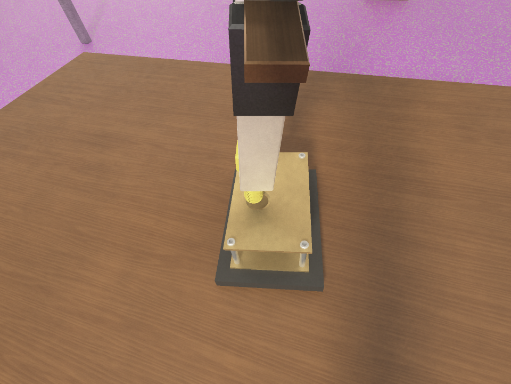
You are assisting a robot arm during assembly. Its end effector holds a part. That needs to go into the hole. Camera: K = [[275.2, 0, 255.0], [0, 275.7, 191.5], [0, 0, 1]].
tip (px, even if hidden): x=253, y=195
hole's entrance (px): x=258, y=200
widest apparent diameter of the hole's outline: 20 px
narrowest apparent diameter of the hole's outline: 16 px
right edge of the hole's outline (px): x=268, y=198
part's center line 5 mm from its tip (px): x=253, y=192
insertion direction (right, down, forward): [0.08, 0.63, 0.77]
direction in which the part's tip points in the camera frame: [-0.03, 0.49, 0.87]
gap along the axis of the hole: 3 mm
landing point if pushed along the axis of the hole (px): x=253, y=197
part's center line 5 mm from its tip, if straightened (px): x=253, y=191
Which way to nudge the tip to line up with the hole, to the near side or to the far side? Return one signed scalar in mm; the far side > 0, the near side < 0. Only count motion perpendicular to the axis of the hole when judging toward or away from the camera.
-3
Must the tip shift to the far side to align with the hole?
no
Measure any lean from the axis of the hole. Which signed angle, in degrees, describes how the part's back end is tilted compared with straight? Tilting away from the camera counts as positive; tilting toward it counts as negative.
-10°
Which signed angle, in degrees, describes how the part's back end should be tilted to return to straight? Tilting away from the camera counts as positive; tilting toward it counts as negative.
+10°
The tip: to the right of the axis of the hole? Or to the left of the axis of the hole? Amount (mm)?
left, 3 mm
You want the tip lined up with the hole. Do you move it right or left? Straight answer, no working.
right
